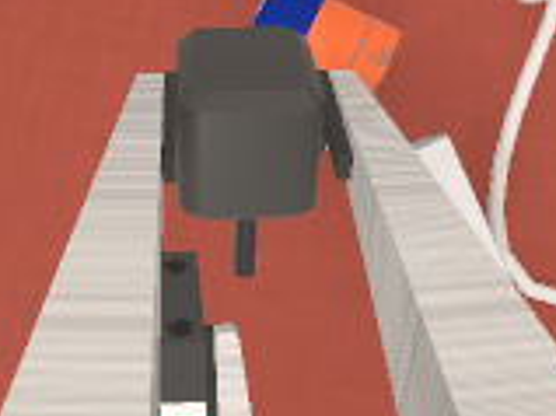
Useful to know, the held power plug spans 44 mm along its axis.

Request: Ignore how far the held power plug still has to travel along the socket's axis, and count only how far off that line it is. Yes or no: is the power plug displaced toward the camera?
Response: No
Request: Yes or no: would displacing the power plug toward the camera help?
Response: Yes
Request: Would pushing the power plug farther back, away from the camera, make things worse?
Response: Yes
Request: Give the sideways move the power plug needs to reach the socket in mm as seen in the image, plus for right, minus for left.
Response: -13.1 mm
